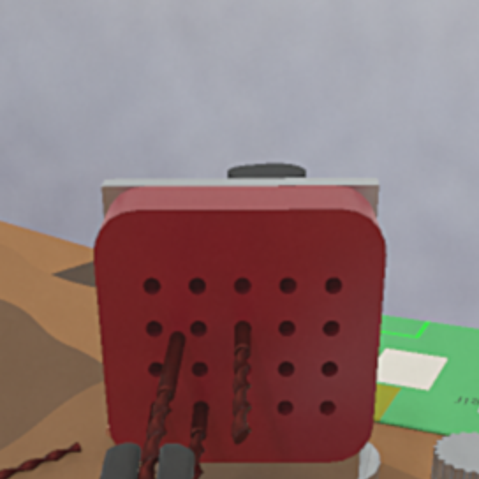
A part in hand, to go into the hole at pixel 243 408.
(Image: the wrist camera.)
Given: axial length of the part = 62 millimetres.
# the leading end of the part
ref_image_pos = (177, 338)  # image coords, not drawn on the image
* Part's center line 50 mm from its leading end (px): (152, 454)
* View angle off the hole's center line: 27°
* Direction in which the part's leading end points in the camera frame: [0.03, -0.51, 0.86]
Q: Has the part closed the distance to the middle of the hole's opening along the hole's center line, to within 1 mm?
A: Yes
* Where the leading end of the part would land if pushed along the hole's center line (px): (177, 337)
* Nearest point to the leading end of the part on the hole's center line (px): (243, 408)
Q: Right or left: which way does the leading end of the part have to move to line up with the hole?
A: Right
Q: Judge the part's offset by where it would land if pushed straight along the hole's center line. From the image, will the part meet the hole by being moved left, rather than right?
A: No
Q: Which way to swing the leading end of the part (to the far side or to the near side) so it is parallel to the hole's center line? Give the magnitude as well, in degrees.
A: Near side, 1°
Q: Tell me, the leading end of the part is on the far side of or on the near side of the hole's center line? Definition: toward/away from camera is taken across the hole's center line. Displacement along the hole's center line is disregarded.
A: Near side
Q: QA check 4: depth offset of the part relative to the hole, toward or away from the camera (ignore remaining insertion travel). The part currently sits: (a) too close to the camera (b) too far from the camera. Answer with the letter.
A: a
